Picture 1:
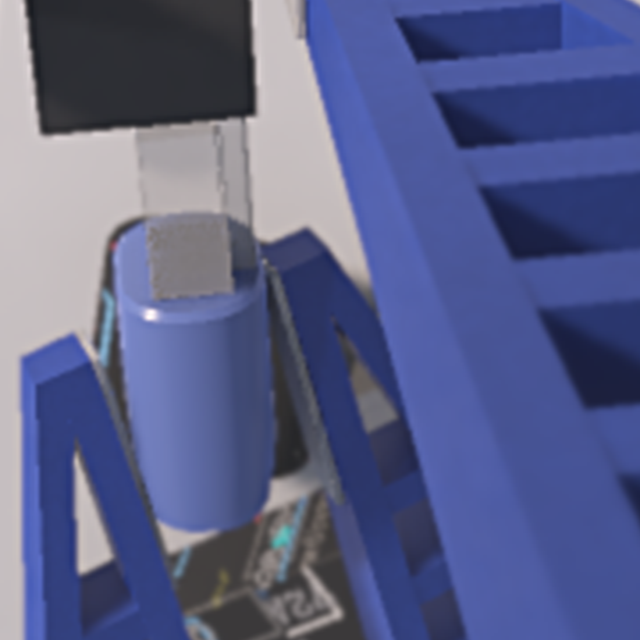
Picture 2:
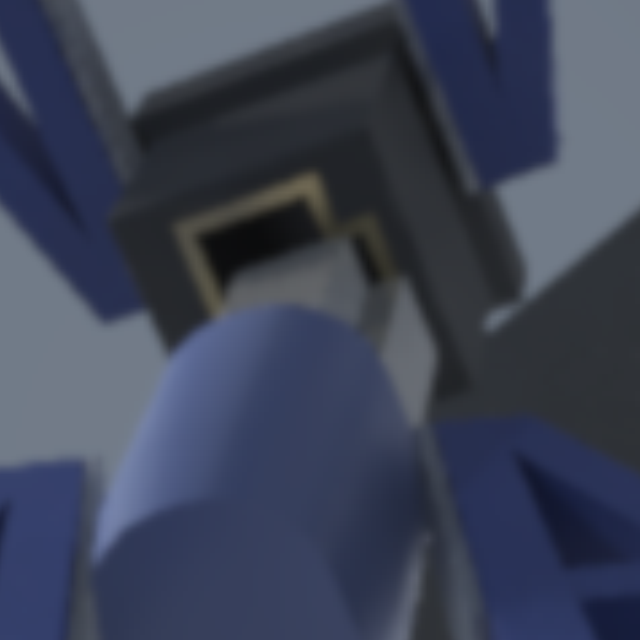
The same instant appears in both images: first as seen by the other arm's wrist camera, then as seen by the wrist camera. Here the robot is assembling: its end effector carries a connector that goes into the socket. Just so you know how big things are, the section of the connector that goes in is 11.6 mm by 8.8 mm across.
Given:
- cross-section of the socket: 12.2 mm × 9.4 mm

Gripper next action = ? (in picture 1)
Move the connector 2.2 mm to the left and 1.9 mm toward the viewer. Then slide it straight in.
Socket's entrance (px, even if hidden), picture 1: (145, 78)
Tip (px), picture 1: (174, 100)
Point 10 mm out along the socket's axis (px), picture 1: (154, 187)
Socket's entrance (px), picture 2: (290, 308)
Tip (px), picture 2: (330, 344)
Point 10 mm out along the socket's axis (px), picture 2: (266, 372)
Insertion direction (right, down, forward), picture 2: [0.12, -0.41, 0.90]
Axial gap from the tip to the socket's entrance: 3.2 mm
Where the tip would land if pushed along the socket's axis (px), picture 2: (337, 324)
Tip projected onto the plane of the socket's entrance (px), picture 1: (171, 65)
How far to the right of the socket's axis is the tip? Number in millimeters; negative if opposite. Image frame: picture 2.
2.9
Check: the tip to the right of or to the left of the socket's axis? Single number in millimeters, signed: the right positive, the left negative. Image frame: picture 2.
2.9
